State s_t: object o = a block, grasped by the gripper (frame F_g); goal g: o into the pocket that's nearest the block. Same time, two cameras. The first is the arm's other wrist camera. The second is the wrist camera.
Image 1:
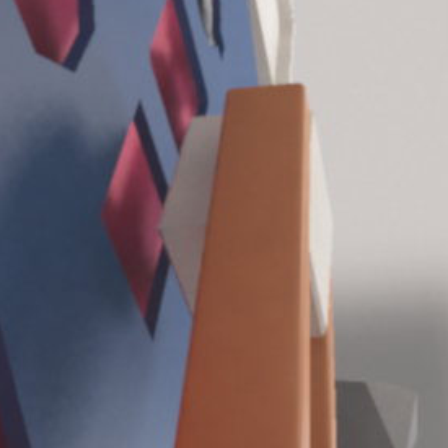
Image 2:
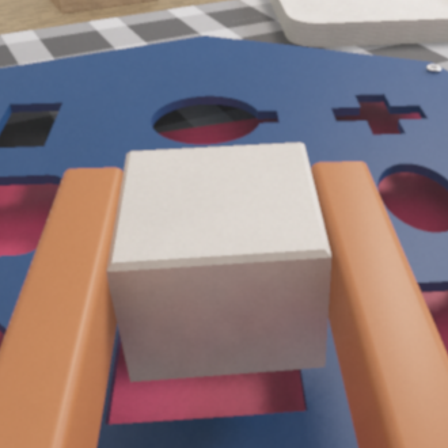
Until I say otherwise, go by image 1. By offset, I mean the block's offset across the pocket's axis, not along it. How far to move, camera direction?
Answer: 3 mm toward the camera.
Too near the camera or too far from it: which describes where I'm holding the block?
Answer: Too far from it.
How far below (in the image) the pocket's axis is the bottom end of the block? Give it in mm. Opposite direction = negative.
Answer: 3
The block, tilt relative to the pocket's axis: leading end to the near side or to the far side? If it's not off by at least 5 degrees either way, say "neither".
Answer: neither
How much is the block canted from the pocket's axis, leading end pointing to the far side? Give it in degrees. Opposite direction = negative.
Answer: 2
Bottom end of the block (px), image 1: x=193, y=228
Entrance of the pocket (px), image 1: x=146, y=218
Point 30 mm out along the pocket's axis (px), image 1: x=294, y=206
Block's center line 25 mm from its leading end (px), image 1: x=314, y=220
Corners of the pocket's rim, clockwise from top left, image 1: x=139, y=97, x=179, y=220, x=152, y=342, x=100, y=215
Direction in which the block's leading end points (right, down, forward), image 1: [-0.99, 0.07, 0.10]
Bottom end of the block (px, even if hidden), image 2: x=226, y=309
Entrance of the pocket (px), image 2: x=207, y=344
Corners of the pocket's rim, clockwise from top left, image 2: x=125, y=290, x=287, y=281, x=307, y=410, x=104, y=424
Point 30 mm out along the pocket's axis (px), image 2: x=197, y=217
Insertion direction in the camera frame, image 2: [-0.01, 0.82, 0.58]
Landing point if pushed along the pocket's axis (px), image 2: x=227, y=342
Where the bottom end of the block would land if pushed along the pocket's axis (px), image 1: x=151, y=232
